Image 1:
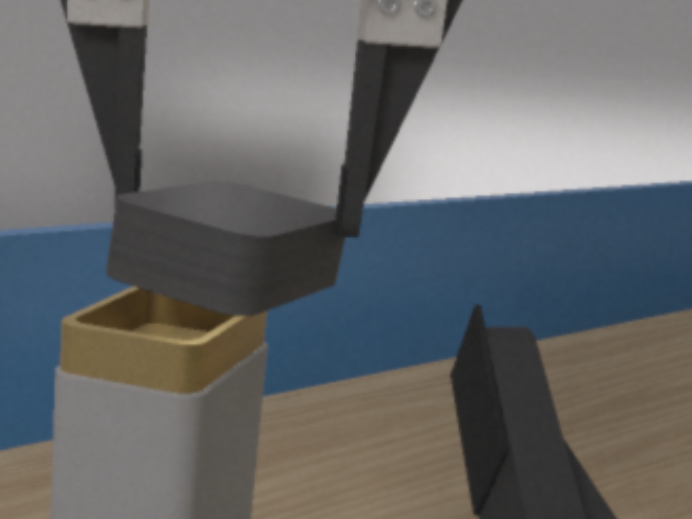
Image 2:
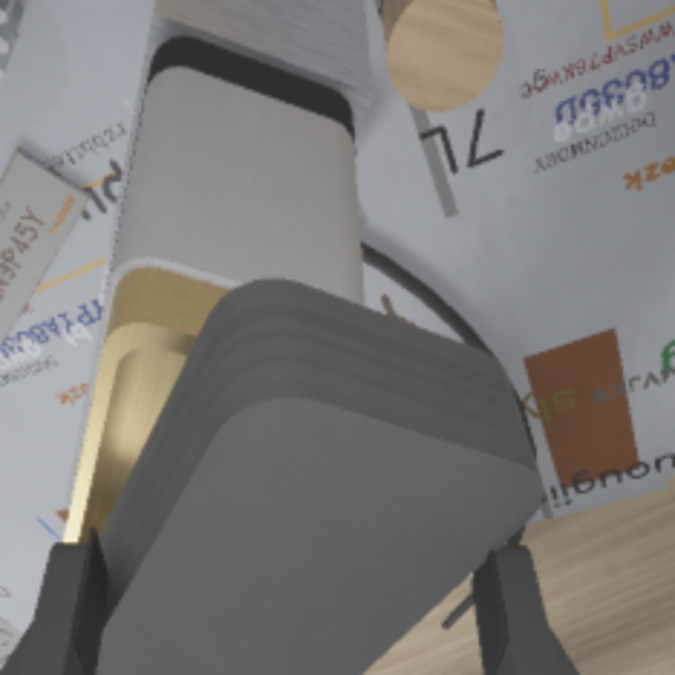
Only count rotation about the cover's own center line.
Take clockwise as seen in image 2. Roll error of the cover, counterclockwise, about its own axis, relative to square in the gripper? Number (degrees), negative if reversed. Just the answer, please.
-26
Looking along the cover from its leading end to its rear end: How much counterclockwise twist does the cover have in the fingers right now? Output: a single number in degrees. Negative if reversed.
26
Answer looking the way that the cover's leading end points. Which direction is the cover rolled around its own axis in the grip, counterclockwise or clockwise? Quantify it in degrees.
clockwise, 26 degrees
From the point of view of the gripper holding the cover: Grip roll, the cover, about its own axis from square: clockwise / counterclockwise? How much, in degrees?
clockwise, 26 degrees
